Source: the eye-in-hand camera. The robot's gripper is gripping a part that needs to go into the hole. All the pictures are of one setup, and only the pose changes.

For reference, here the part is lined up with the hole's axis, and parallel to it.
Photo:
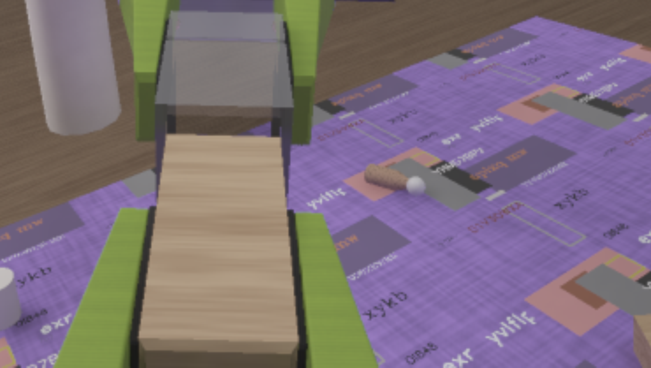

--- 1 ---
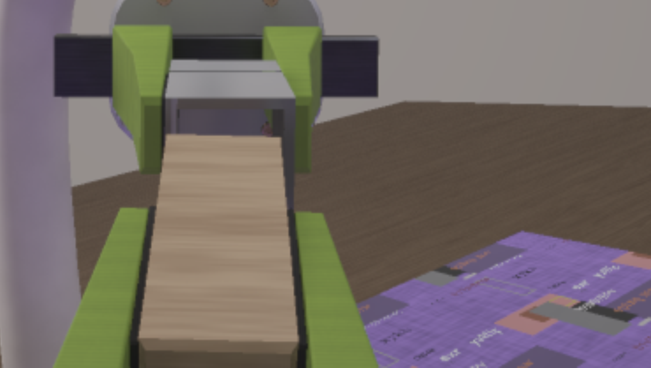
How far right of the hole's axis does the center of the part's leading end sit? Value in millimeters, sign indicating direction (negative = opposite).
-1.8
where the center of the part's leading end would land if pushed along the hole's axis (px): (220, 162)

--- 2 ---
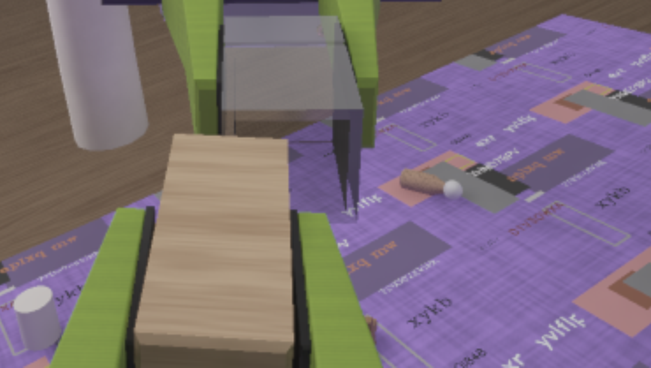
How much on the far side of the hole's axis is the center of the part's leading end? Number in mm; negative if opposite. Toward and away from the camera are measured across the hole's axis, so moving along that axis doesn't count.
0.5
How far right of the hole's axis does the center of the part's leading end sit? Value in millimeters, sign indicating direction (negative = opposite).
-11.6
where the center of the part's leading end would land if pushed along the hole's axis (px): (229, 173)

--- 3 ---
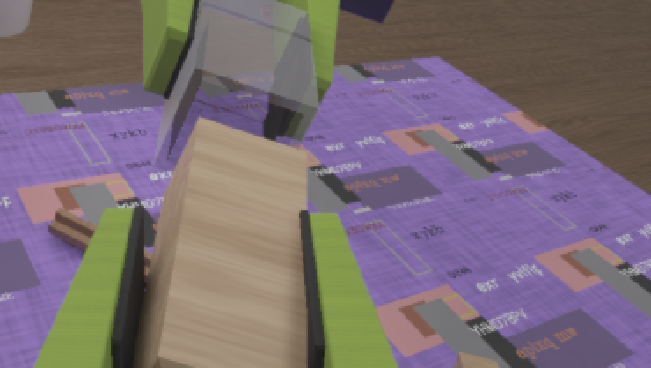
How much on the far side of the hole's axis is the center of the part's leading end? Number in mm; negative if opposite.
-2.1
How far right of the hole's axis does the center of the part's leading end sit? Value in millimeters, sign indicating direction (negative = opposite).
0.2
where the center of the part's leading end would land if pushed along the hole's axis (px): (235, 129)

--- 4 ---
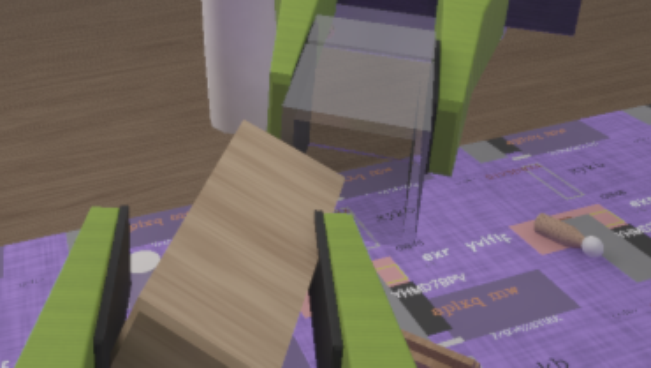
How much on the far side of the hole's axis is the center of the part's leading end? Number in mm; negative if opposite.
5.4
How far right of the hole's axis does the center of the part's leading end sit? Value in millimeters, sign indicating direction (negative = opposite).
-12.7
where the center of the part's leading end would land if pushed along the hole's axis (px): (274, 180)
